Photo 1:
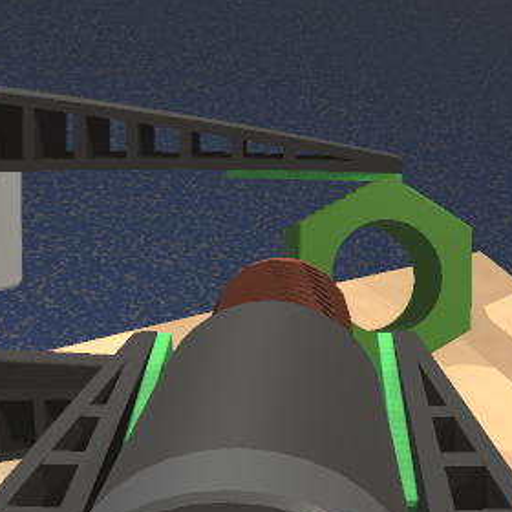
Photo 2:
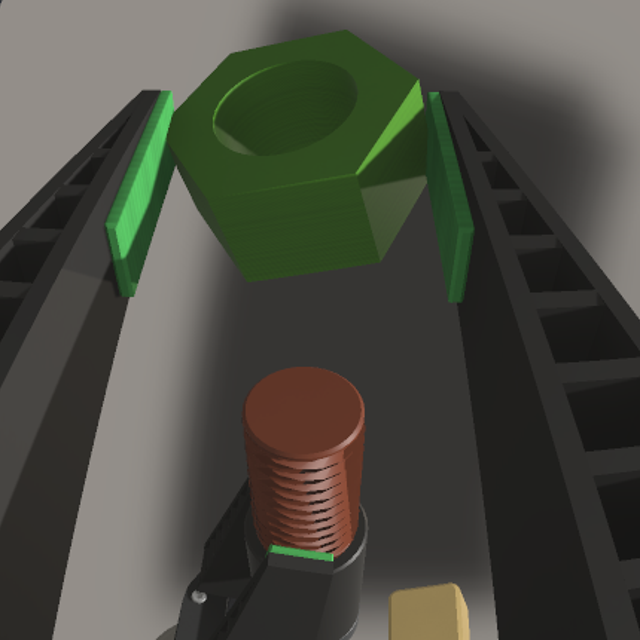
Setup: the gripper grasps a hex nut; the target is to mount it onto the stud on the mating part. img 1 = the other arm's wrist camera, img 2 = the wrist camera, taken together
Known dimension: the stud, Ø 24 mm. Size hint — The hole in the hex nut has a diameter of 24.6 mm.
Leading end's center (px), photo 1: [387, 276]
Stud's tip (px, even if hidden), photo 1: [282, 321]
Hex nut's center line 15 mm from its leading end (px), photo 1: [369, 278]
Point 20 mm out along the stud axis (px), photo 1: [285, 296]
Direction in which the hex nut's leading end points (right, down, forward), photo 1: [0.19, 0.07, -0.98]
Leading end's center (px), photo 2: [313, 191]
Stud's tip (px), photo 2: [303, 408]
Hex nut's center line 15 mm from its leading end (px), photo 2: [292, 129]
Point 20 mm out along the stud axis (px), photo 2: [301, 334]
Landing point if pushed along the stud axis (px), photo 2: [313, 330]
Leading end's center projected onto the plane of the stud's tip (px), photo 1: [403, 317]
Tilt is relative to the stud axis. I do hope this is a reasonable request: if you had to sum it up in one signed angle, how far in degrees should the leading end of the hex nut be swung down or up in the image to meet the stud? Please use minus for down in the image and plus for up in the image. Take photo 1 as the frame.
-13°
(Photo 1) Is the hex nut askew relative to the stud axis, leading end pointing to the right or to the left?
Right
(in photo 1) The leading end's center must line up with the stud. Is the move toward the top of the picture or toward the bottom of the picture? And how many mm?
Down, 1 mm
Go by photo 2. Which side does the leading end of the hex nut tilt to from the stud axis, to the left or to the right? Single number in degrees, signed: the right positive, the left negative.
14
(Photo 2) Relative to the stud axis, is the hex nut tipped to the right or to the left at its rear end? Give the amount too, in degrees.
Left, 14°
